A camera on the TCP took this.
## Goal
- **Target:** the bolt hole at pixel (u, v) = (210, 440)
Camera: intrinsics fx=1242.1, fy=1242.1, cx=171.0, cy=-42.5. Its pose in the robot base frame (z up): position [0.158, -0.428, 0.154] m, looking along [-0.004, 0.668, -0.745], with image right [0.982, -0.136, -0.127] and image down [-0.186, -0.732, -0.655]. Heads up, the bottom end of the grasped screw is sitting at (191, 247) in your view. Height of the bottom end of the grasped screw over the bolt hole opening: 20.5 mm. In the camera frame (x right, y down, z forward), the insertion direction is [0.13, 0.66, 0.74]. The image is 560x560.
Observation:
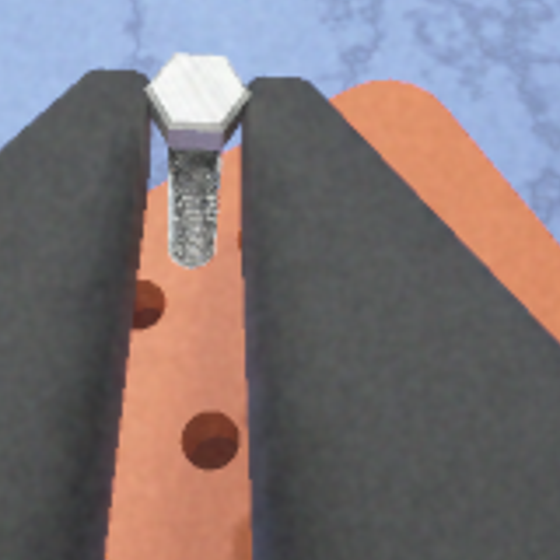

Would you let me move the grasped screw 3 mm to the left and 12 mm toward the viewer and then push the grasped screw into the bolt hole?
Not yet. Swing the grasped screw's upper end 7° to the left and 2° away from the viewer, pivoting on its lower end. Then make that move, and guide it straight in.

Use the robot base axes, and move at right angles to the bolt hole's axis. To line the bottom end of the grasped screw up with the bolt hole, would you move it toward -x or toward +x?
-x

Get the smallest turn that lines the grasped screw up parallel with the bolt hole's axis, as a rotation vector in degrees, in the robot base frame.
[-2, -8, 0]

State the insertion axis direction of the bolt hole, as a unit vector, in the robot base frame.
[0.00, 0.00, -1.00]

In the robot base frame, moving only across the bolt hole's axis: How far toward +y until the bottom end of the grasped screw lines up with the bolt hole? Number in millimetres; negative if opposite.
-12

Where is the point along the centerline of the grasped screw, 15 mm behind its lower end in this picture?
(194, 170)

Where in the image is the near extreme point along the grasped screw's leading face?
(197, 269)

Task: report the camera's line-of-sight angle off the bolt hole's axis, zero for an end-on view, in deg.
21

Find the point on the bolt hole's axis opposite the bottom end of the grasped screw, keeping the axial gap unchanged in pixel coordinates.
(188, 361)

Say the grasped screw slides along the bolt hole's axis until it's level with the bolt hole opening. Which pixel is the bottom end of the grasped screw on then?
(212, 334)
